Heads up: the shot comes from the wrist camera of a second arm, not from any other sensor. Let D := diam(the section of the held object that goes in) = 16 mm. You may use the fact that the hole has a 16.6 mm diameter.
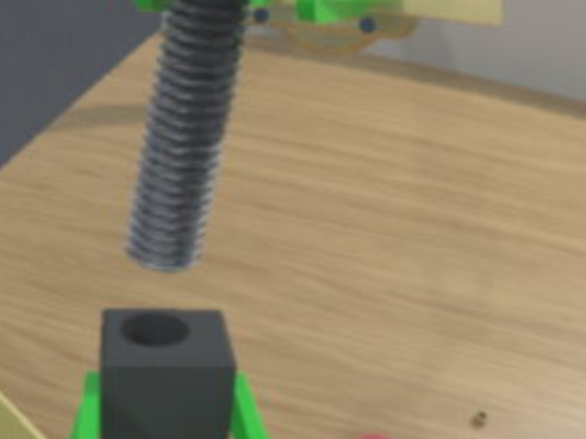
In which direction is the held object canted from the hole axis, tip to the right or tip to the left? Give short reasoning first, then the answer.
Tip at [160, 254]
50 mm back along its center line: [208, 12]
If it were straight, that would be at [168, 5]
The difference has a component of 39.0 px to the right
At about 5.46 px/mm, that's 39.0 / 5.46 = 7.1 mm
Its rear end leans asin(7.1 / 50) = 8° that way, so its tip points to the left
Answer: Left
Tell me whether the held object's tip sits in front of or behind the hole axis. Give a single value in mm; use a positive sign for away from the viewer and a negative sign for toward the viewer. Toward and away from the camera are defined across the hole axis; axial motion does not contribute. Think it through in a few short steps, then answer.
Tip at [160, 254], hole at [154, 329]
Gap along the axis ≈ 23.7 mm
Pushed straight in, it lands at [156, 354]
Its miss has a component of 25.5 px toward the viewer
Scale that way ≈ 2.18 px/mm
Offset = 25.5 / 2.18 = 11.7 mm
Answer: -11.7
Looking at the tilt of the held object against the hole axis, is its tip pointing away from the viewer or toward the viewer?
Away
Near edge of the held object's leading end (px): [159, 271]
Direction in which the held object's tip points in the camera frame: [-0.15, 0.88, 0.44]
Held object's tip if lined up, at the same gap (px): [157, 234]
